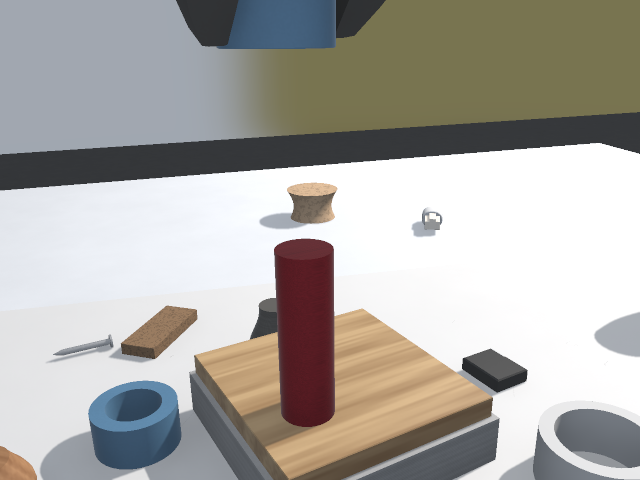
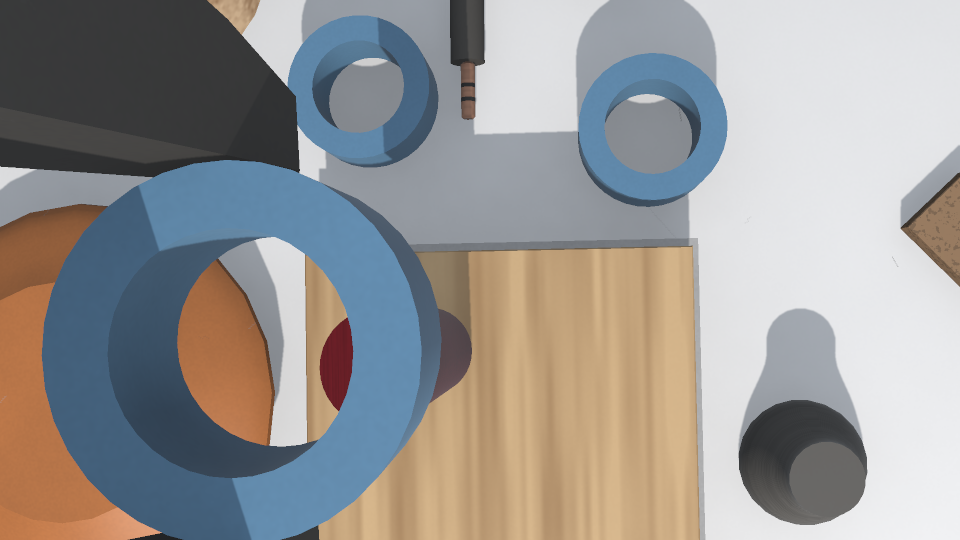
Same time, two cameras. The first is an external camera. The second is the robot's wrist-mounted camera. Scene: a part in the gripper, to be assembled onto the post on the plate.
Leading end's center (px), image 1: (276, 48)
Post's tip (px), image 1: (303, 248)
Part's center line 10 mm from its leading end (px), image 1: (275, 10)
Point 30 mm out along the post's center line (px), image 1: (301, 157)
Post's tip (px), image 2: (377, 367)
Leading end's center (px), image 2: (280, 341)
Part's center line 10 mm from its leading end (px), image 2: (253, 347)
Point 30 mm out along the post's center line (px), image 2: (337, 380)
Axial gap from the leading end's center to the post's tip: 62.5 mm
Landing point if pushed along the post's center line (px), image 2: (385, 328)
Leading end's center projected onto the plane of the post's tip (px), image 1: (284, 251)

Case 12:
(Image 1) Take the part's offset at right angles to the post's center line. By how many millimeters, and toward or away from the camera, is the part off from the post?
1.7 mm toward the camera.

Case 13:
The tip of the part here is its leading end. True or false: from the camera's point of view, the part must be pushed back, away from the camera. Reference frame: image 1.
True
